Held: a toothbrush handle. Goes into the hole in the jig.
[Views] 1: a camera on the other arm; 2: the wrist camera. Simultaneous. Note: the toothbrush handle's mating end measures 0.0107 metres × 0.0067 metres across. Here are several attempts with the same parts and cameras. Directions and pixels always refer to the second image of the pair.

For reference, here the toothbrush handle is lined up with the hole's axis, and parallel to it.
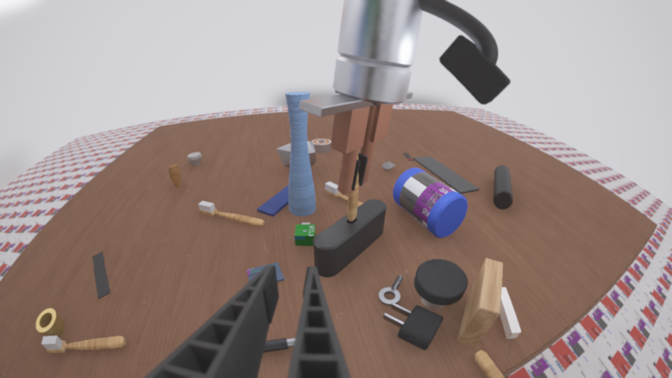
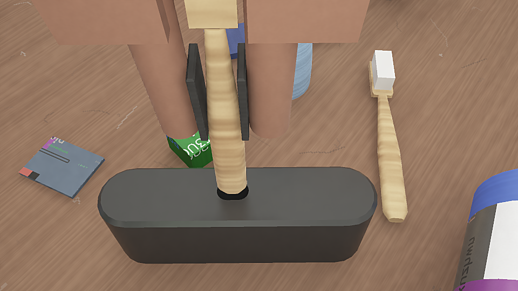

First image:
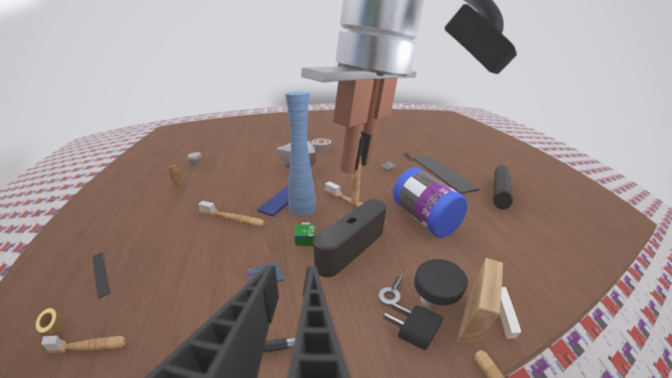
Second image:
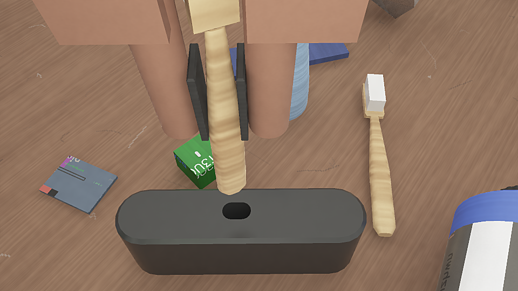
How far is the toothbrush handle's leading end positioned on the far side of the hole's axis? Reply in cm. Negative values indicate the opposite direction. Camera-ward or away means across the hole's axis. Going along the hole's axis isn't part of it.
-0.24
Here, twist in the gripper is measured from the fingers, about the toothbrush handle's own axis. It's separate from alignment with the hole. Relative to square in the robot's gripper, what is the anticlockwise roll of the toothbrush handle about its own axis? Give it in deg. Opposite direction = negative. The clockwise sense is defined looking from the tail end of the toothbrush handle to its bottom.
23
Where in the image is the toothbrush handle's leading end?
(232, 189)
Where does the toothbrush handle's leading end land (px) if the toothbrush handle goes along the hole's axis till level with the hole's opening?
(235, 216)
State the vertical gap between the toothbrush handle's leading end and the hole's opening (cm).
2.16 cm

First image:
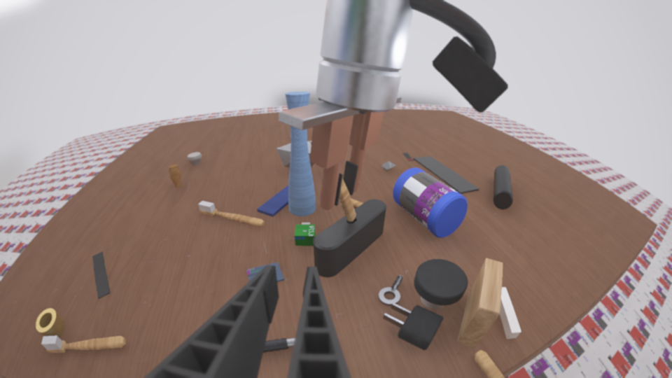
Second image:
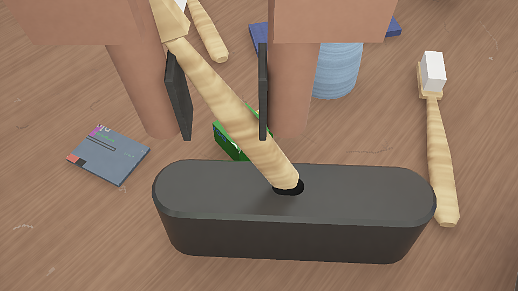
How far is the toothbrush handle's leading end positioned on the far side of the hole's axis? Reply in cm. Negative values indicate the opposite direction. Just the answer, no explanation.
0.00
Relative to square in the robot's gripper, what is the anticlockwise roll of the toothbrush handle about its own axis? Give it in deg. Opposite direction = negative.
-6
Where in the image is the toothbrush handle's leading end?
(289, 184)
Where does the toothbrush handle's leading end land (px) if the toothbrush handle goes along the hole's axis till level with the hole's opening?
(288, 186)
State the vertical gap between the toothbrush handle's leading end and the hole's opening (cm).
0.15 cm

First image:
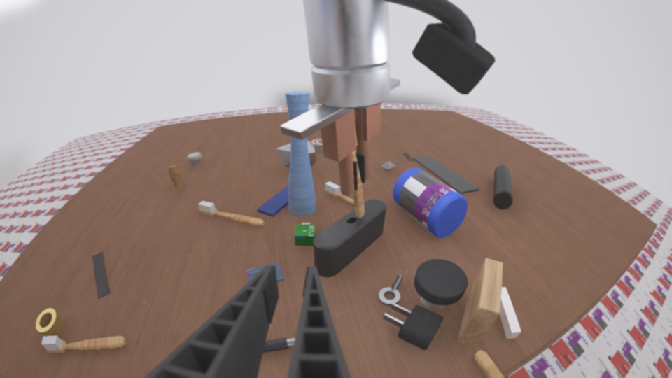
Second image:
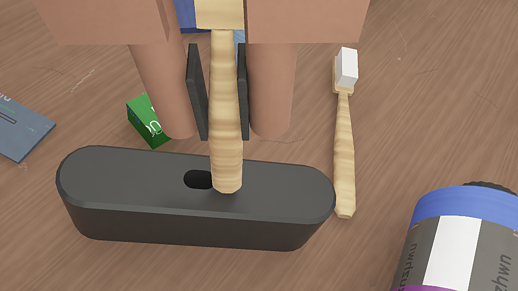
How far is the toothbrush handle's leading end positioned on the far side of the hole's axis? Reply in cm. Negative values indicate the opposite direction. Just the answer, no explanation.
-0.16
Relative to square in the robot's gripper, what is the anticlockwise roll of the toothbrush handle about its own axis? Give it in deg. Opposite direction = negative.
0
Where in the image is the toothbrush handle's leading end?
(227, 188)
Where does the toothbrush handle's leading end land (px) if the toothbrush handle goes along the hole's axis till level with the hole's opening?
(226, 189)
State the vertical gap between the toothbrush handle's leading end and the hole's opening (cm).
0.11 cm
